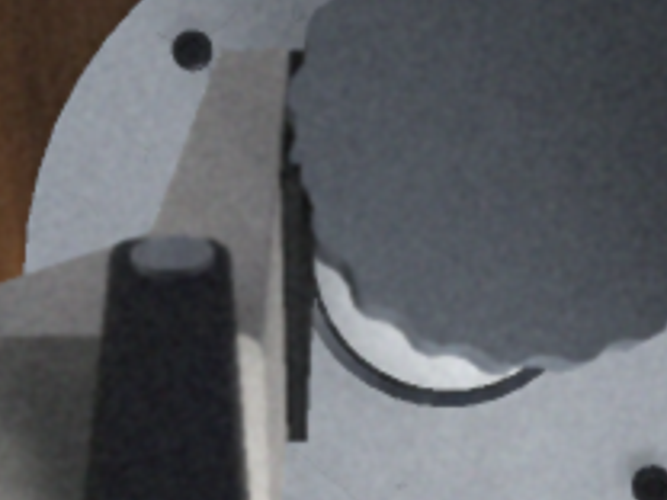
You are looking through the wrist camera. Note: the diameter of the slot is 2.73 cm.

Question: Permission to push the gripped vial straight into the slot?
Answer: No. Tilt the gripped vial's upper end 3° to the left, pivoting on its tip. Move the gripped vial 0.6 mm toward the top of the picture. Then slide it straight in.
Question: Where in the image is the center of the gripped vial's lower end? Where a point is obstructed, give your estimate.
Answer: (447, 257)
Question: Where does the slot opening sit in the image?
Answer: (445, 257)
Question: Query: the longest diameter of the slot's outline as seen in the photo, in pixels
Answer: 274 px
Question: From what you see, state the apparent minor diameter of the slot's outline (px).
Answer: 268 px
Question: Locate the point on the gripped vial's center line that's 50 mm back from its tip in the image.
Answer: (508, 158)
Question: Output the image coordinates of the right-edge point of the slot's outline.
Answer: (582, 256)
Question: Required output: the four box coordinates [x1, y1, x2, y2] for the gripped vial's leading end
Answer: [328, 141, 565, 377]
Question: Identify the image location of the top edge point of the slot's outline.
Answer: (443, 123)
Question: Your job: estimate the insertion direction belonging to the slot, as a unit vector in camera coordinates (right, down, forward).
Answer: [0.02, 0.21, 0.98]
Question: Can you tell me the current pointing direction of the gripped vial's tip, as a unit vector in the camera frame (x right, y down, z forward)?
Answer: [-0.03, 0.21, 0.98]
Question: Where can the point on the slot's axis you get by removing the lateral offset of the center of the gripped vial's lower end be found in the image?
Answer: (446, 252)
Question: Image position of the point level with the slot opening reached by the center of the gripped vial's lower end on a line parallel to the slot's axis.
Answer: (445, 262)
